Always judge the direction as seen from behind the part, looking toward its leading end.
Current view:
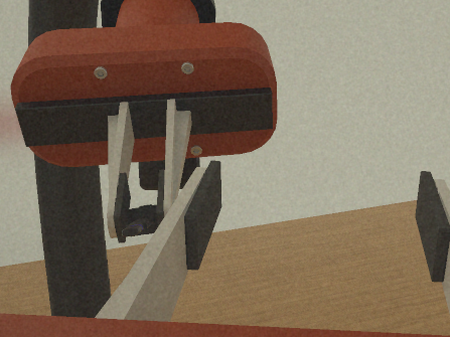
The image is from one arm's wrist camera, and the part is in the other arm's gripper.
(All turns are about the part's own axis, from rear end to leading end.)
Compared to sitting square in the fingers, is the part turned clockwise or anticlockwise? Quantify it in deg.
clockwise, 4°
